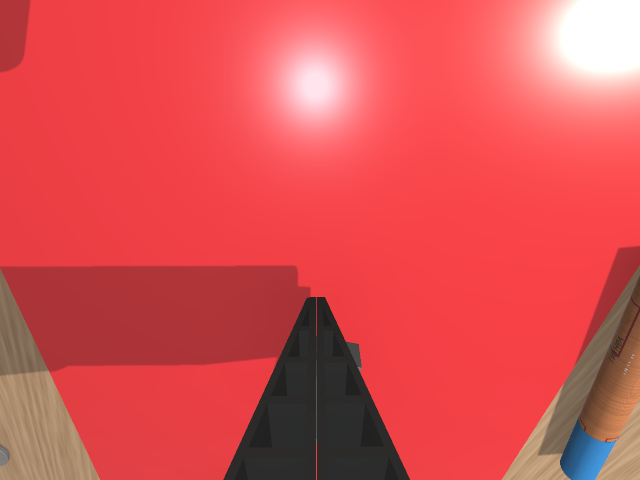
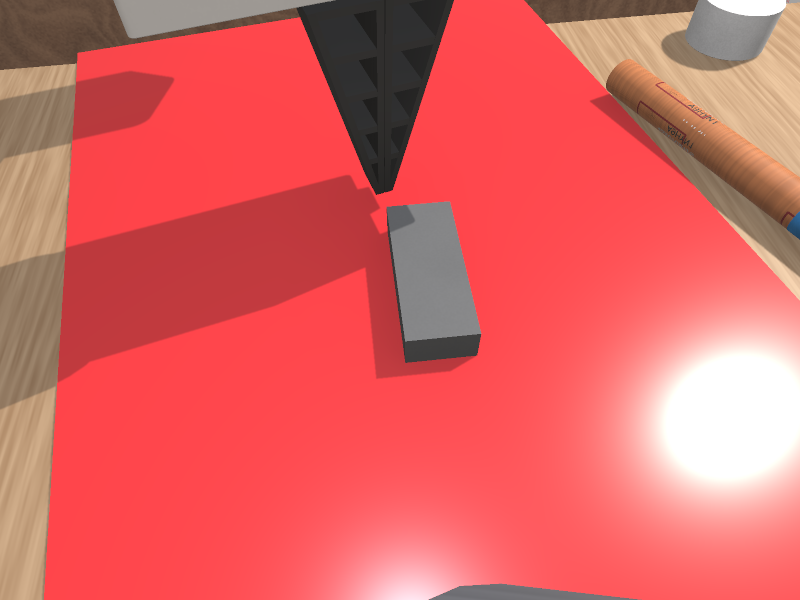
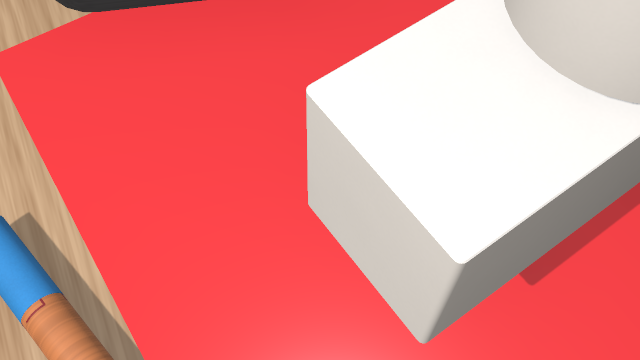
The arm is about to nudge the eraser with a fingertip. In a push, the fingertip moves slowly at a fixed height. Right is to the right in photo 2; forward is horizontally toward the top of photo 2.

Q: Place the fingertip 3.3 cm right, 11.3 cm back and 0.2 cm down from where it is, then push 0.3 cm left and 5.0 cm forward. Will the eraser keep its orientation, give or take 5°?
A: No
